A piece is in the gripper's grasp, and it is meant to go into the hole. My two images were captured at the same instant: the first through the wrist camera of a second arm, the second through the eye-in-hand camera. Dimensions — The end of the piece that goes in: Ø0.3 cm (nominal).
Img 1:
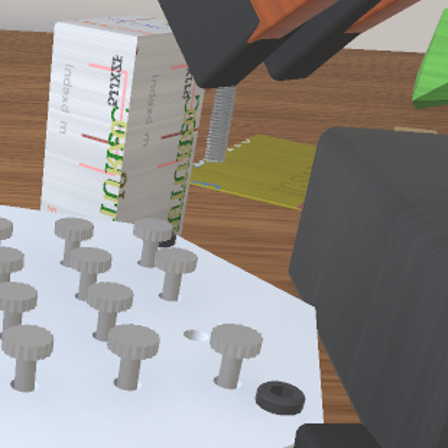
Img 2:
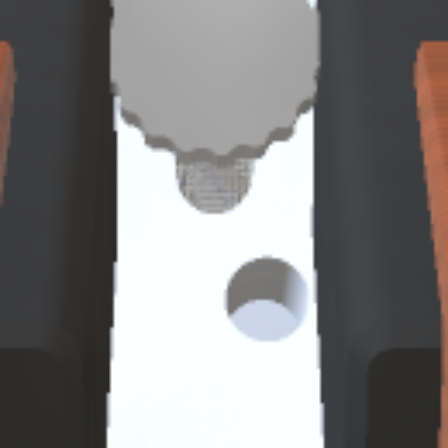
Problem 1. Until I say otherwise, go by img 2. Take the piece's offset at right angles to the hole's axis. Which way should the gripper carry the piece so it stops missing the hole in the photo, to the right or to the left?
It should carry it to the right.
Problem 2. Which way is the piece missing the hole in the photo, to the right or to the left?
It's missing it to the left.
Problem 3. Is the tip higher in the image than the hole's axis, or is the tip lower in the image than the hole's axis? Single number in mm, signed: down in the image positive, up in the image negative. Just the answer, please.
0
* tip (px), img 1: [214, 159]
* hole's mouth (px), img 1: [196, 335]
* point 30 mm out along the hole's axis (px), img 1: [229, 150]
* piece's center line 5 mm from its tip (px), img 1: [220, 124]
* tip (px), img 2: [214, 177]
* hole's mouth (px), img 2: [267, 299]
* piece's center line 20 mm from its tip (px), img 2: [214, 54]
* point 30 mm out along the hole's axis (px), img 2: [280, 180]
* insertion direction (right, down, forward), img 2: [0.00, 0.34, 0.94]
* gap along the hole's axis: 29 mm
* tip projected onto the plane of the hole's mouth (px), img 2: [214, 292]
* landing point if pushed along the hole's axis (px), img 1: [183, 338]
